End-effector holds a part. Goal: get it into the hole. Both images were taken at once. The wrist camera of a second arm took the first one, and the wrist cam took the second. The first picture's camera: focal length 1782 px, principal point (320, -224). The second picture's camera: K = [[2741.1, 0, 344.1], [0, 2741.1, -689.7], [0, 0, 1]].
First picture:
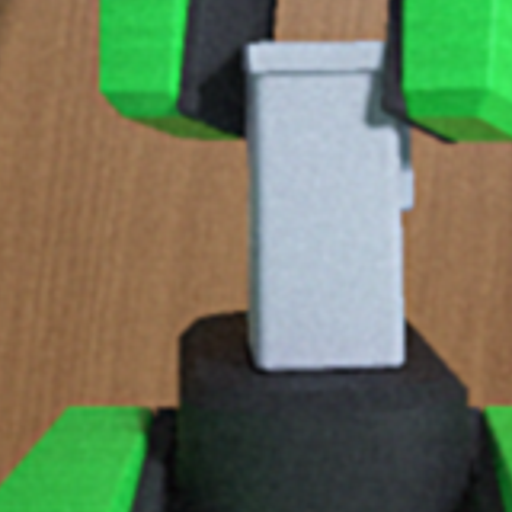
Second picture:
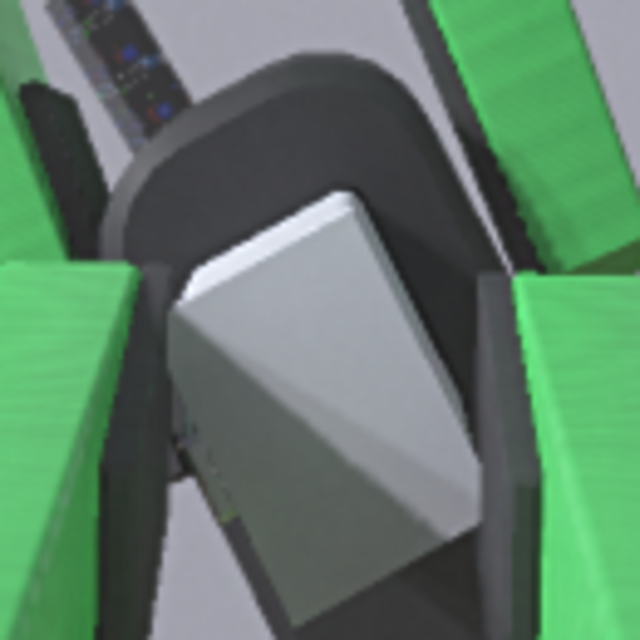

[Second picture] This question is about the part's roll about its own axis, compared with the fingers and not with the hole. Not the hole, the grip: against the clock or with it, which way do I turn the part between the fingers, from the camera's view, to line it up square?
with
